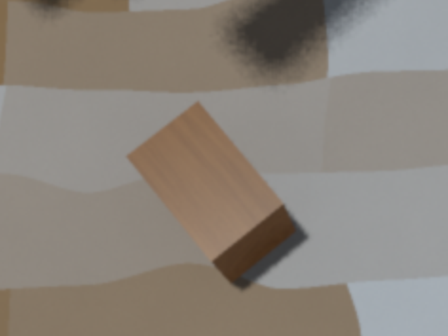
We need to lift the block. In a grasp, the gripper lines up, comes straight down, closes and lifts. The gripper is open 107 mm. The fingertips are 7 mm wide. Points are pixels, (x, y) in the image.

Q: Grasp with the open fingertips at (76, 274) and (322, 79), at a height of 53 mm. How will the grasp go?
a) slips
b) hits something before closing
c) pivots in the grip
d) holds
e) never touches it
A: e
